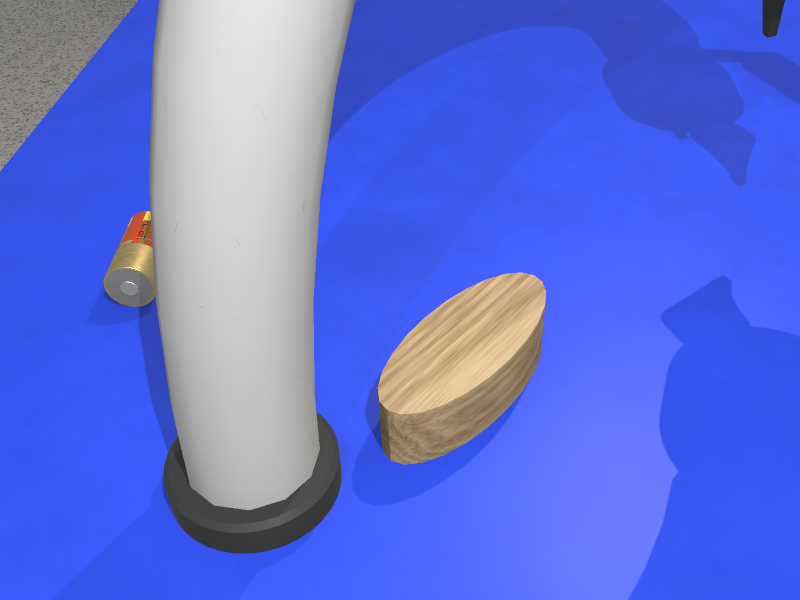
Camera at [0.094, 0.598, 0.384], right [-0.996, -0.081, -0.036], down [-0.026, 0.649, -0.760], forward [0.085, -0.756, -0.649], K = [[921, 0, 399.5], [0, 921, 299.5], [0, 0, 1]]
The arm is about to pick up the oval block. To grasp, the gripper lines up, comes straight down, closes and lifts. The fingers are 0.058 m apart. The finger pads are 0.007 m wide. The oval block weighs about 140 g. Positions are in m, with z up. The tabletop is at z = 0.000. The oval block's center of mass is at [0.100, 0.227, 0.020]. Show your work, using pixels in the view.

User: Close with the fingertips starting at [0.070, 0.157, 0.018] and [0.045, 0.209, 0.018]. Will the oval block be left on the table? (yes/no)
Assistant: Open fingertips: [516, 286] and [563, 345]
Their height above the table: 0.018 m
Way in: clear.
The fingers overlap it by 0.021 m from their tips.
They meet a corner or a slope.
That's too steep for friction to hold.
Answer: yes
